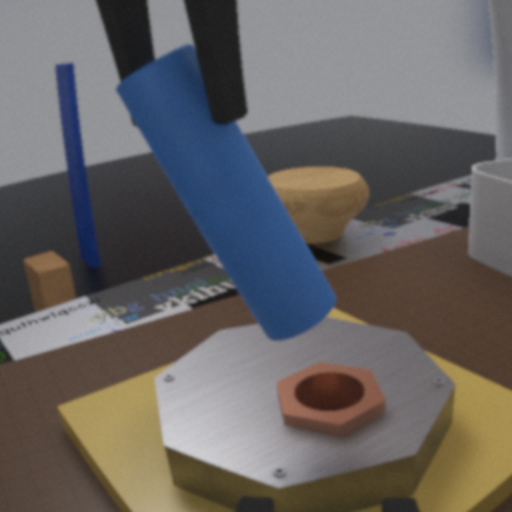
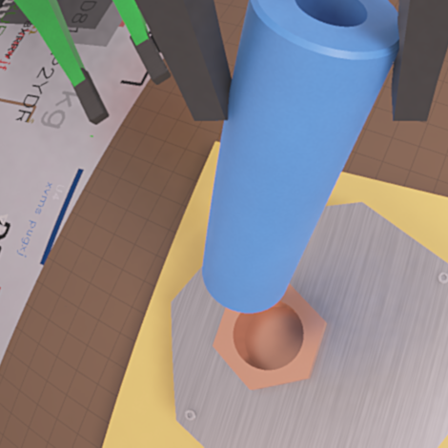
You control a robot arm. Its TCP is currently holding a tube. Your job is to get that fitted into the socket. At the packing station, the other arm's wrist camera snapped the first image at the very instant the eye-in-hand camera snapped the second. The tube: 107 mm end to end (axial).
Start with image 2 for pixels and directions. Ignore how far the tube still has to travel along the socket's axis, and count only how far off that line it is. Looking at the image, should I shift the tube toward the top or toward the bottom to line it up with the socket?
Shift it toward the bottom of the image.

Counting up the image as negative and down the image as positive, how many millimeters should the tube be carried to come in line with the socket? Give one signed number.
+16.4 mm

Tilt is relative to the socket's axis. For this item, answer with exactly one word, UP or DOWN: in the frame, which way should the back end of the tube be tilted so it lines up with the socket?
DOWN

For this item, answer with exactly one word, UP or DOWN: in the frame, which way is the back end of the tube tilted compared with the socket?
UP
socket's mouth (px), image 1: (329, 390)
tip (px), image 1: (300, 315)
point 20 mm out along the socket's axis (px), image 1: (328, 350)
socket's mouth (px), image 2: (267, 334)
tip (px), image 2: (245, 272)
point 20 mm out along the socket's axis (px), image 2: (256, 328)
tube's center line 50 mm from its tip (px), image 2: (271, 186)
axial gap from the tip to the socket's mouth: 43.6 mm
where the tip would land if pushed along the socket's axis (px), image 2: (271, 296)
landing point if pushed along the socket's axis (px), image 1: (306, 408)

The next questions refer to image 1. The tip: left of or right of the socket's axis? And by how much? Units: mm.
left, 10.2 mm

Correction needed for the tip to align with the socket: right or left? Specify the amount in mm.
right, 10.2 mm
